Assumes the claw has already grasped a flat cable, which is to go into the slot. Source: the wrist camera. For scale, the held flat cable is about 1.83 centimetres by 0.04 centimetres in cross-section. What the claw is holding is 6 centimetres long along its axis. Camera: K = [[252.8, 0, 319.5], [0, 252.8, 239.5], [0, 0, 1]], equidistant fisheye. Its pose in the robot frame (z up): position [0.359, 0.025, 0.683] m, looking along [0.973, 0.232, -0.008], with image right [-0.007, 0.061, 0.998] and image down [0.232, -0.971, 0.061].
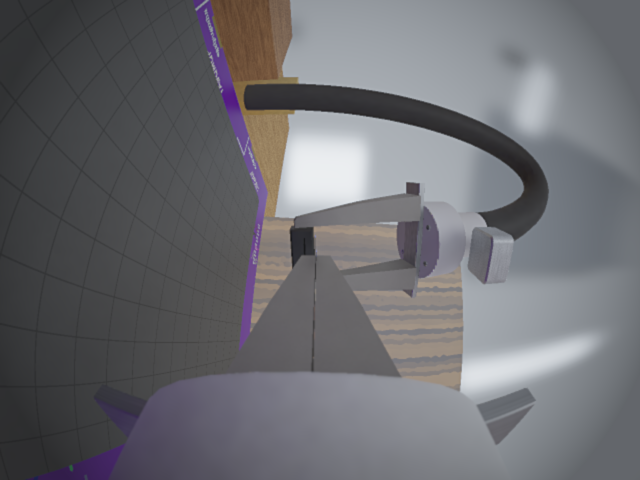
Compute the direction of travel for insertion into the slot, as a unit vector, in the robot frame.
[0.88, 0.47, -0.03]
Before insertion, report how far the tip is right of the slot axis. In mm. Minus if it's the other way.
8
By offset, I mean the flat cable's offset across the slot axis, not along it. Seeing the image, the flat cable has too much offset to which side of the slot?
The right
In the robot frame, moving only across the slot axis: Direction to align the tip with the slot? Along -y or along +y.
-y
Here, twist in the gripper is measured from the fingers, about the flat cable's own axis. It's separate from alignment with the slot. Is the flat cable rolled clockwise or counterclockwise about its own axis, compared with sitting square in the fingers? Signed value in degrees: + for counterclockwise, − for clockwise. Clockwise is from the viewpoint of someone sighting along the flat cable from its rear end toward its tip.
1
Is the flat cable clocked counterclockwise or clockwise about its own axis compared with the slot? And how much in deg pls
Clockwise, 1°
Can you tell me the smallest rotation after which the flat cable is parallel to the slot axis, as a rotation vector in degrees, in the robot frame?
[0, -1, -1]
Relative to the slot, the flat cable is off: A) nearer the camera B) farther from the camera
A
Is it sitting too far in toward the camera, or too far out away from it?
Too far in toward the camera
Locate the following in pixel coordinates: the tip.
[315, 245]
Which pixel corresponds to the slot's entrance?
[304, 250]
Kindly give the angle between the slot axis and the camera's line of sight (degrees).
18°
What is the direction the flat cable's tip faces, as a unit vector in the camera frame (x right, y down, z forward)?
[-0.02, -0.27, 0.96]
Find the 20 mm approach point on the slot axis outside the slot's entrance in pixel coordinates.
[302, 258]
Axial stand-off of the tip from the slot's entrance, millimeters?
Unclear from this far: about 3 to 24 mm. A closer look would help.
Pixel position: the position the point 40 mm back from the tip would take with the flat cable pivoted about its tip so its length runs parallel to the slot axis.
[315, 264]
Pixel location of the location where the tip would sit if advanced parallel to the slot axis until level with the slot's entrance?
[316, 243]
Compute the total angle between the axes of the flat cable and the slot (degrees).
1°
